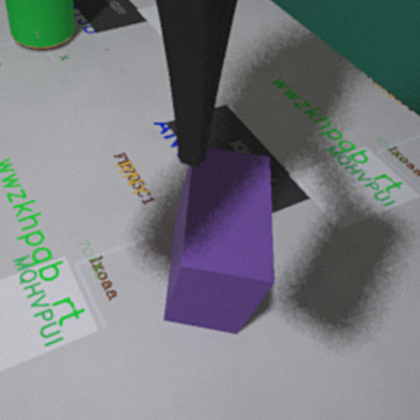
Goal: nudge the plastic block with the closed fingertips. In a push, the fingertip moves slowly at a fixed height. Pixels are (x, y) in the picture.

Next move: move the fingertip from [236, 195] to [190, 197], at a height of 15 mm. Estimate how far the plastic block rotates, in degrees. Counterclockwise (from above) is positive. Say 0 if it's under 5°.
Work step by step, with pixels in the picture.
In the picture, it goes mostly left.
The center of mass is at [215, 240]. Projected to the push's height, it's at [209, 254].
The push's line passes above the center of mass.
Pushing left, above the center of mass, turns it counterclockwise.
Answer: 9
